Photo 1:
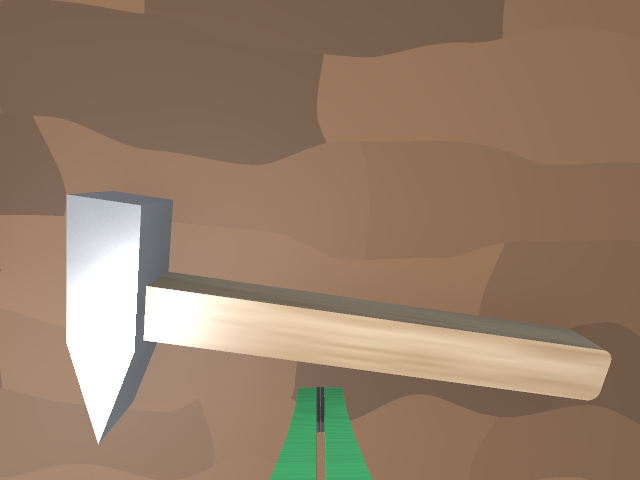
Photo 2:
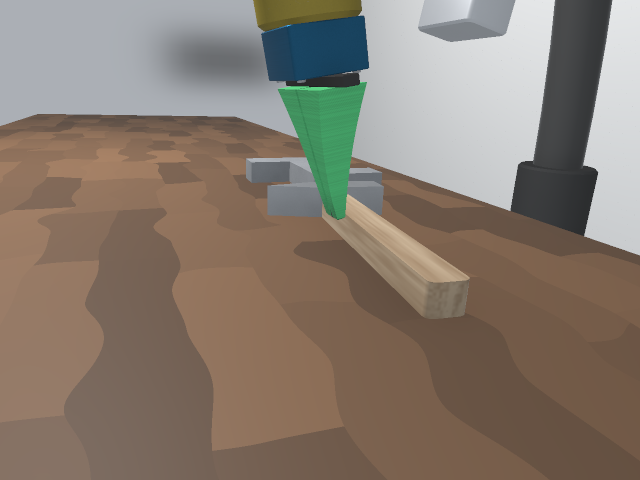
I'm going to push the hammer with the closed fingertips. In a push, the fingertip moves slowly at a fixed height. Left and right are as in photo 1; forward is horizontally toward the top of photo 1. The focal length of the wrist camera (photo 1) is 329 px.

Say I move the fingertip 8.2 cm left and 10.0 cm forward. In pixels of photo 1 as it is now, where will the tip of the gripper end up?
(75, 124)

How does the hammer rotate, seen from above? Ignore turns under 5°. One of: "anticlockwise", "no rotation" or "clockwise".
anticlockwise

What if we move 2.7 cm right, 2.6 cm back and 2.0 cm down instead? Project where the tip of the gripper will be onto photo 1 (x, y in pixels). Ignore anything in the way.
(378, 413)
